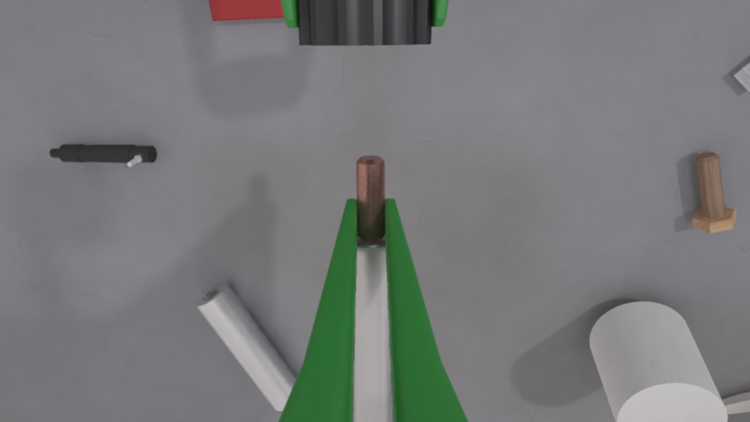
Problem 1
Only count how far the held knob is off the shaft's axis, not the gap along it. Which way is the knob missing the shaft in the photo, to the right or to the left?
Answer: It's missing it to the left.
